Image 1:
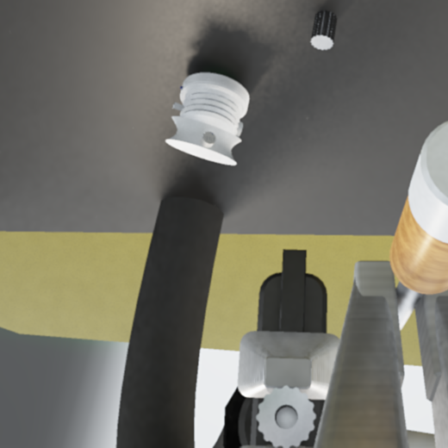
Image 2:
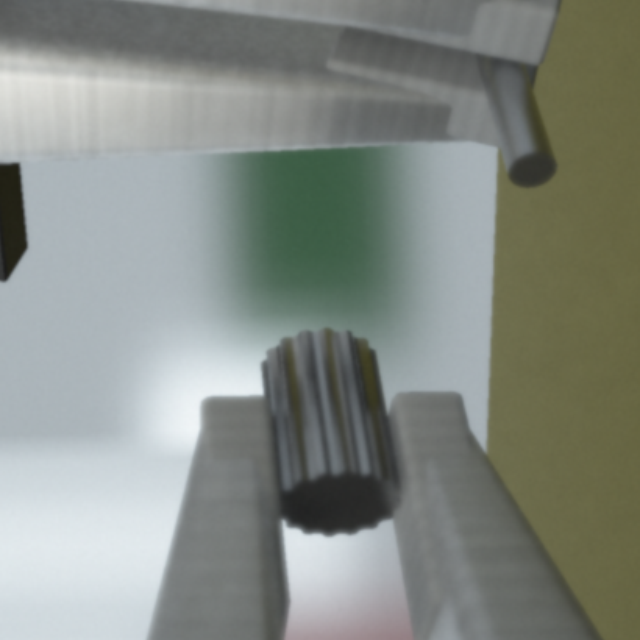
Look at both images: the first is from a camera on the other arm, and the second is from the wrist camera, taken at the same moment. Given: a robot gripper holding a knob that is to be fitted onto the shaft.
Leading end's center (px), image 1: [286, 416]
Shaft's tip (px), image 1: [393, 321]
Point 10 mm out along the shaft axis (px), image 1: [388, 330]
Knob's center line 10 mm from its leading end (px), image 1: [286, 417]
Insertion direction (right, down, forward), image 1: [-0.01, -0.40, -0.91]
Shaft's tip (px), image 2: [532, 170]
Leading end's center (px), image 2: [318, 364]
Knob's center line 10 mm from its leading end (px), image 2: [328, 433]
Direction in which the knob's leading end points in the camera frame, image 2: [-0.01, -0.74, 0.67]
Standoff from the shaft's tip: 7.4 mm
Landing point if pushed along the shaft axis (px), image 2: [314, 318]
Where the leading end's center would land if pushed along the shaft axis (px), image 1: [284, 414]

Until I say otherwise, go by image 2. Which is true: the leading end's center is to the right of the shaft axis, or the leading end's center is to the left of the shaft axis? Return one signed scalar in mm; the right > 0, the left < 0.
-27.4

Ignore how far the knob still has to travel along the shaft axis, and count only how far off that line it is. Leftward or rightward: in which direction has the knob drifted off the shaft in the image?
Leftward

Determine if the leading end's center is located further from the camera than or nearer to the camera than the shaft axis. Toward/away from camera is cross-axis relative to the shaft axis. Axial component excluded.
Further

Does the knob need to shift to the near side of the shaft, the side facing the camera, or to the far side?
near

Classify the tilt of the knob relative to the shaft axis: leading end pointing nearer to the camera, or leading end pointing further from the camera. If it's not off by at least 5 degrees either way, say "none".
none

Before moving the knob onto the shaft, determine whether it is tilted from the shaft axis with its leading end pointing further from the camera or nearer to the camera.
Nearer

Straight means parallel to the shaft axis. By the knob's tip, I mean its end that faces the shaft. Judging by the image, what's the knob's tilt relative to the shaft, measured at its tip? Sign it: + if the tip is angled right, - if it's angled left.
-2°

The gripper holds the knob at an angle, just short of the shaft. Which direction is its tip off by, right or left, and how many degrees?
Left, 2 degrees
